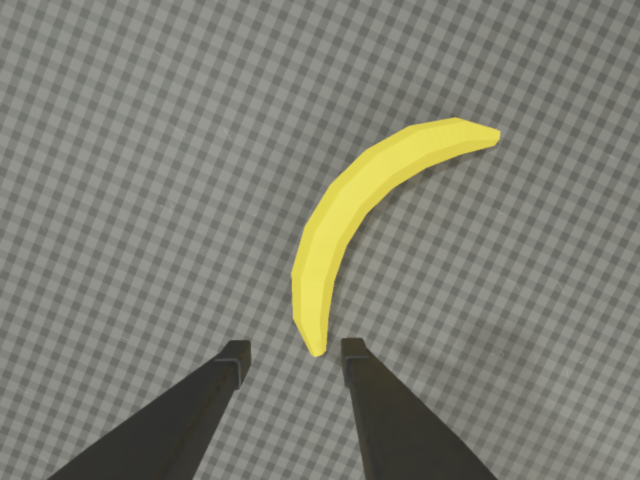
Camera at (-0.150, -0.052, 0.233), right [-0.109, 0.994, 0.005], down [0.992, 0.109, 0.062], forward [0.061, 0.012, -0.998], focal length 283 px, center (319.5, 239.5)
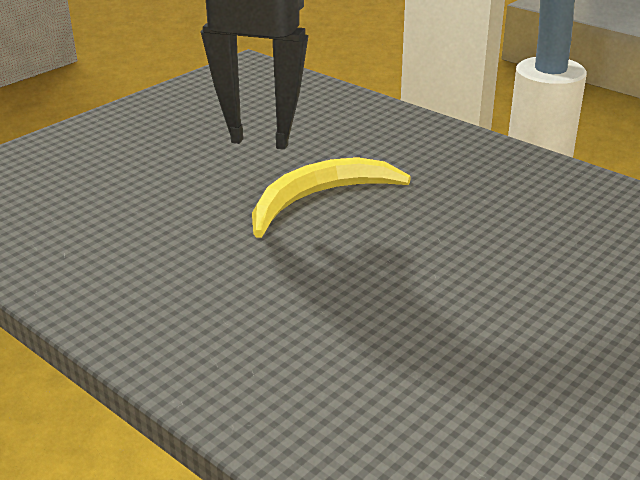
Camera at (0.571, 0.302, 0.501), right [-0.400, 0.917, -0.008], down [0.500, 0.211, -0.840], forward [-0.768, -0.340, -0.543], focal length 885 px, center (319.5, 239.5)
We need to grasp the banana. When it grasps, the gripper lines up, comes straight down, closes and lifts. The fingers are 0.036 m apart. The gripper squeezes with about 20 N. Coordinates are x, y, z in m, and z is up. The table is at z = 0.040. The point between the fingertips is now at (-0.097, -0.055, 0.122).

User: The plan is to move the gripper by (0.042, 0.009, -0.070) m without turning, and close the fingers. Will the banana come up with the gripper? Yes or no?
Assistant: No

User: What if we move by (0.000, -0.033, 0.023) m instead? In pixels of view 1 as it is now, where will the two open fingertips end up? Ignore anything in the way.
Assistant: (130, 375) and (242, 373)

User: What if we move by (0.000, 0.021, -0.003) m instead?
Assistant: (304, 355) and (391, 353)

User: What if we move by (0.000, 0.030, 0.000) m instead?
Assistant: (324, 360) and (413, 358)

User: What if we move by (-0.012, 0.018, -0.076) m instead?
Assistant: (306, 285) and (360, 284)

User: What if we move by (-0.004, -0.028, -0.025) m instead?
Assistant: (206, 315) and (280, 313)

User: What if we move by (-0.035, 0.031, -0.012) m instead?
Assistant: (336, 270) and (418, 269)

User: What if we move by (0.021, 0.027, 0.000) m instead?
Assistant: (311, 410) and (399, 408)

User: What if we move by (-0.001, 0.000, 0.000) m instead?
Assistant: (251, 351) and (340, 349)
